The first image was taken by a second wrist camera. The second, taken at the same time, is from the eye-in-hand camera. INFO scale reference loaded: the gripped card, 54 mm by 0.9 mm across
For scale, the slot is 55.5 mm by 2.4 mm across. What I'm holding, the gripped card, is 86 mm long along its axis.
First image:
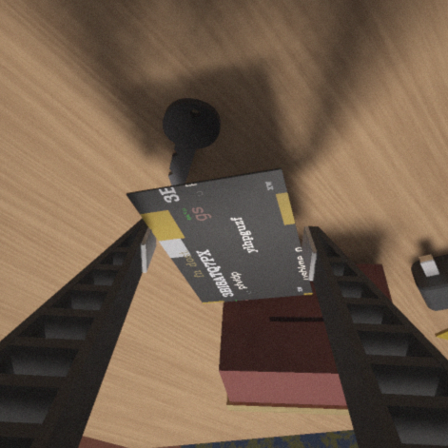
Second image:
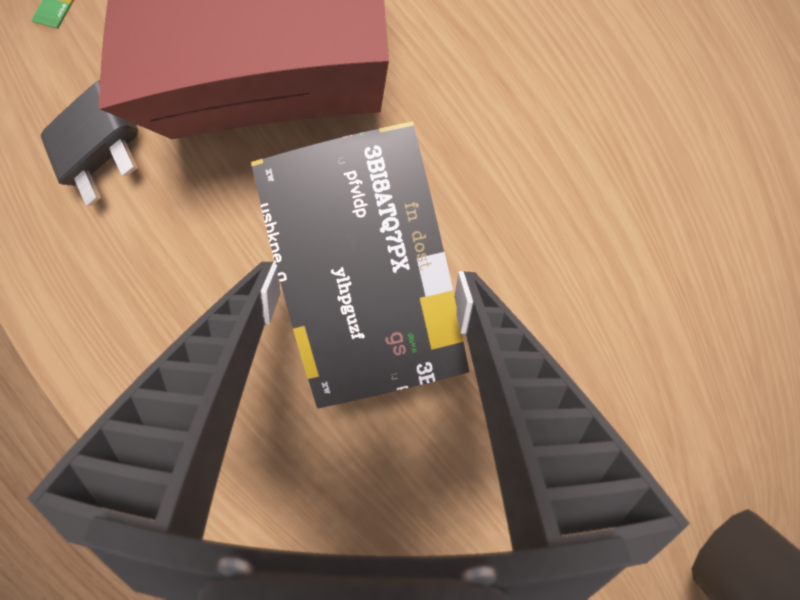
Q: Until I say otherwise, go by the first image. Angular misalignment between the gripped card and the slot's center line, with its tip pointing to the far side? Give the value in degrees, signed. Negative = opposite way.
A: 2
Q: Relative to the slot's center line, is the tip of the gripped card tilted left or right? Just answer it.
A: right
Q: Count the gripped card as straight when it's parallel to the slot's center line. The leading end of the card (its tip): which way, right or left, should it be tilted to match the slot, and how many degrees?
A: Left, 9°
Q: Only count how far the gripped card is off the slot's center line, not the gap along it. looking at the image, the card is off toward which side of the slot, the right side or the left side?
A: the left side
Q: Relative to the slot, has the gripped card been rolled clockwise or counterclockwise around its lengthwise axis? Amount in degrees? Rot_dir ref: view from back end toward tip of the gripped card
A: 1 deg counterclockwise
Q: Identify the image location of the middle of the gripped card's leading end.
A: [256, 298]
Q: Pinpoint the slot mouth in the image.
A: [326, 319]
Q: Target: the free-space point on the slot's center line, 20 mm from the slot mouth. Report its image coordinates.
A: [329, 300]
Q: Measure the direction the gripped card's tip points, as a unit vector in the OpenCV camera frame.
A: [0.27, 0.69, 0.67]
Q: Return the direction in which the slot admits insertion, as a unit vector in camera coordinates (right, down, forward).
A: [0.11, 0.72, 0.69]
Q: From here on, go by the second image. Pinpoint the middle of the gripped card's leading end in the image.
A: [330, 139]
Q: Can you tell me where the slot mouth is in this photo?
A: [225, 106]
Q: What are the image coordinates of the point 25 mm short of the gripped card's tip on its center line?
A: [348, 214]
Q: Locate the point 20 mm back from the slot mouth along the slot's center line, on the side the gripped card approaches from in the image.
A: [227, 164]
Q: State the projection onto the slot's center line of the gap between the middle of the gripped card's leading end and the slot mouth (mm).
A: 15.4
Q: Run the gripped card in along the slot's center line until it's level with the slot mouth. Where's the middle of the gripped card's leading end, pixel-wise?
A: [328, 95]
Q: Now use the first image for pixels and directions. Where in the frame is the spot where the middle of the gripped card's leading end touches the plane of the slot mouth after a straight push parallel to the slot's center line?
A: [257, 312]
